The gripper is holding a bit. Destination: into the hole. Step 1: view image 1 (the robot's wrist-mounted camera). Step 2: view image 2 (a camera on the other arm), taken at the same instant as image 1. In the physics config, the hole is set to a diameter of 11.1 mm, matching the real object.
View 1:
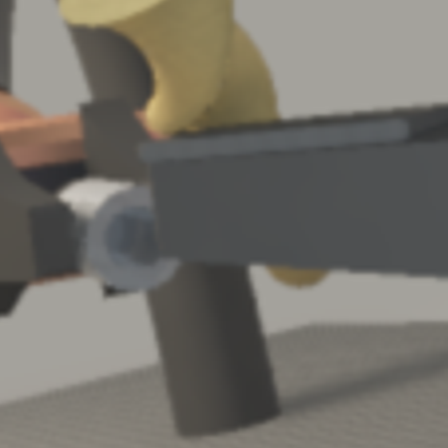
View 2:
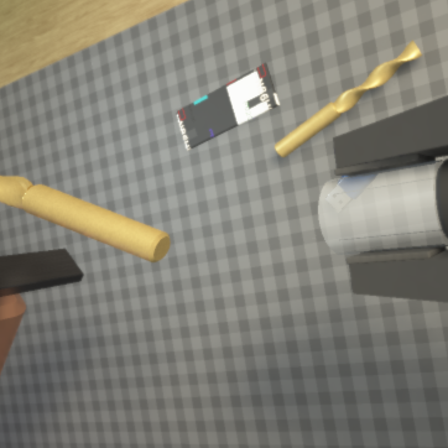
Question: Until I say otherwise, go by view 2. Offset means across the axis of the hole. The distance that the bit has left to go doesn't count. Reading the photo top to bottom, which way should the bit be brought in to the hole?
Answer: Toward the top
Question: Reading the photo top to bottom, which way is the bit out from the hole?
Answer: Toward the bottom
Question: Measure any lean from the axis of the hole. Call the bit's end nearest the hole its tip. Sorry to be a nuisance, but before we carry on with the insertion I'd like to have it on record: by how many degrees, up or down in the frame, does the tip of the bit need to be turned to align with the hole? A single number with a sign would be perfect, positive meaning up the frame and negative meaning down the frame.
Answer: +26.9°
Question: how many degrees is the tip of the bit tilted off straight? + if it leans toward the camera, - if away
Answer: -20.9°
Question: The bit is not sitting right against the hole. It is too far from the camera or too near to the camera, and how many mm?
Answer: Too near to the camera, by 2.9 mm.
